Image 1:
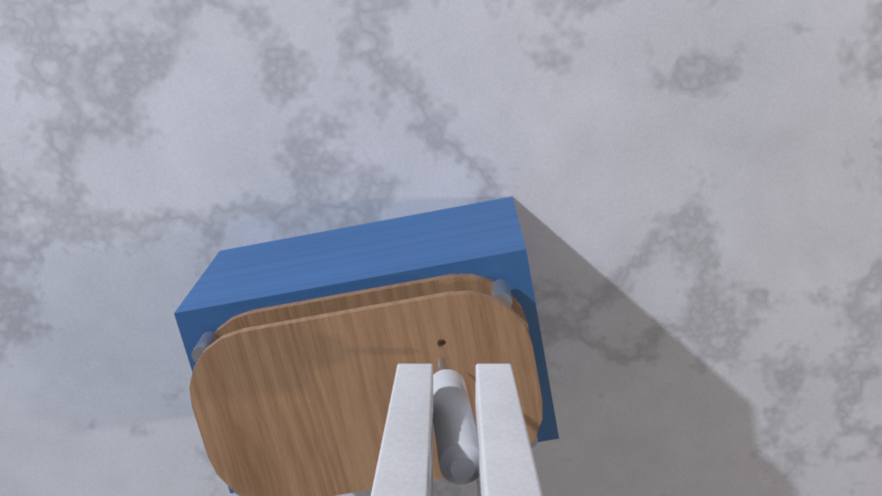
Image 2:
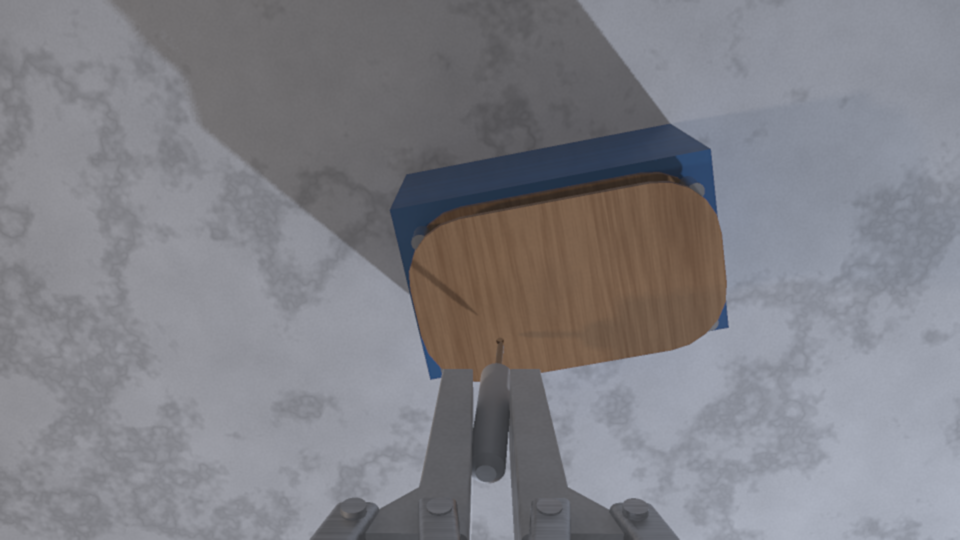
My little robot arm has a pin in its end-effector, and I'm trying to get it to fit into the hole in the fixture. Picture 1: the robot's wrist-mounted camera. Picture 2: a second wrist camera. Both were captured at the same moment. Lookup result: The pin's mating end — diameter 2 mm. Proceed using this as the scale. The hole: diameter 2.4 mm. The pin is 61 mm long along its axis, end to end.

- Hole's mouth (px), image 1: x=441, y=343
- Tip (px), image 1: x=440, y=357
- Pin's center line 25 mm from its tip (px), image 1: x=448, y=395
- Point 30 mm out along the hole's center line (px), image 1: x=441, y=398
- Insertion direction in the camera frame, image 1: [0.01, -0.32, 0.95]
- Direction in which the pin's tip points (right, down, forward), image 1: [-0.07, -0.23, 0.97]
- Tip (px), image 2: x=501, y=341
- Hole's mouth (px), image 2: x=500, y=341
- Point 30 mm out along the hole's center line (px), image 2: x=502, y=387
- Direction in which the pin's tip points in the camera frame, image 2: [0.08, -0.40, 0.91]
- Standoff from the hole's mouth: 4 mm
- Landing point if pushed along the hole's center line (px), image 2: x=500, y=335
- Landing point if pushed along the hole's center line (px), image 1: x=440, y=349
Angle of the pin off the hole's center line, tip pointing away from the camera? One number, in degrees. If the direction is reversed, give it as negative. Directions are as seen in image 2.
-5
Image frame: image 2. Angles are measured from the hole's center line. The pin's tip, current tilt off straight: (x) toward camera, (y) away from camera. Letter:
x
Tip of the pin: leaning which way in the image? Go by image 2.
Right
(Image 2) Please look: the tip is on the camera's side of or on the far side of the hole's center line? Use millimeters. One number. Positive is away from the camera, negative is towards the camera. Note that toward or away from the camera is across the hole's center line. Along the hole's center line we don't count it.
-2
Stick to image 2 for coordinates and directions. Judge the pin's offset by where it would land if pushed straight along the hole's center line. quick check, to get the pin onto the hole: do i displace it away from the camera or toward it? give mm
away from the camera, 2 mm
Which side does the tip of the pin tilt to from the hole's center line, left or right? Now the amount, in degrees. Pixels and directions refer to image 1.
4 deg left
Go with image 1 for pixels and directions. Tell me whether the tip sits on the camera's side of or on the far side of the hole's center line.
Far side
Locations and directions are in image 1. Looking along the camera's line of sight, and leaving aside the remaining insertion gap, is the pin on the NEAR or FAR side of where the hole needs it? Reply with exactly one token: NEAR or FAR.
FAR
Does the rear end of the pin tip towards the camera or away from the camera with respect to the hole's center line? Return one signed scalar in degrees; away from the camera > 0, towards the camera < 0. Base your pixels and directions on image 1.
-5
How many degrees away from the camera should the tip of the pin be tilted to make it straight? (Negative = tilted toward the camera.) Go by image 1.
-5°
